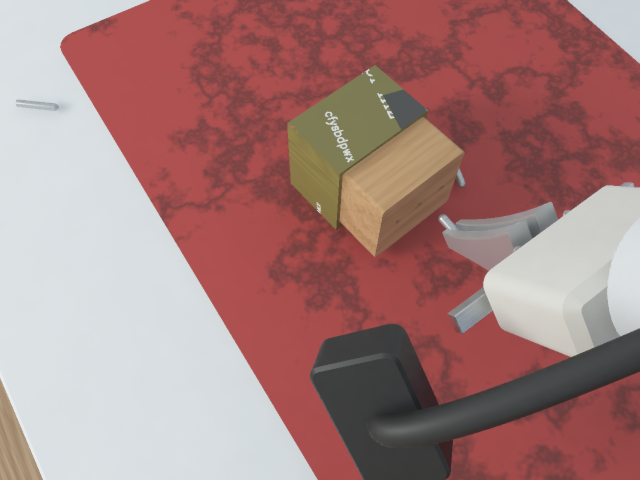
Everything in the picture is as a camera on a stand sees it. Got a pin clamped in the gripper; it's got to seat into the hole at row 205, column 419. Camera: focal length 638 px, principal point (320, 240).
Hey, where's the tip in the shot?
(439, 215)
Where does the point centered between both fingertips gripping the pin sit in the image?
(453, 233)
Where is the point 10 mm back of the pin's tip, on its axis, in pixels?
(451, 227)
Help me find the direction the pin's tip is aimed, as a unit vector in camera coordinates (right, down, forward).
[-0.64, -0.75, 0.19]
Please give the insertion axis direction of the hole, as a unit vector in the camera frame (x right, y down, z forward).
[-0.65, -0.68, 0.35]
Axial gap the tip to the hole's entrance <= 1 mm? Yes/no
no
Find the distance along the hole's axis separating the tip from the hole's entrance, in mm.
15.9 mm
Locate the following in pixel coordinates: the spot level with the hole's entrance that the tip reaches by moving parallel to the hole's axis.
(421, 198)
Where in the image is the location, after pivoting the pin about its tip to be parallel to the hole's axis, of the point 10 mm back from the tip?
(451, 226)
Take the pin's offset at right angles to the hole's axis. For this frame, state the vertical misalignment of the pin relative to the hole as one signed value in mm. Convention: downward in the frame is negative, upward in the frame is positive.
+4.2 mm
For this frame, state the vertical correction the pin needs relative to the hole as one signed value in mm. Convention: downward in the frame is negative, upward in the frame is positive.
-4.2 mm
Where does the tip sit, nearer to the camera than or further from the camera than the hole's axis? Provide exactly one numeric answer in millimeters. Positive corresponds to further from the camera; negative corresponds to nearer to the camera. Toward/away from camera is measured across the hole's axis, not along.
-6.5
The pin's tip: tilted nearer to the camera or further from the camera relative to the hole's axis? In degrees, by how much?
Can't tell exactly from this view: probably between 32° nearer and 4° nearer. A closer look or another angle would help.
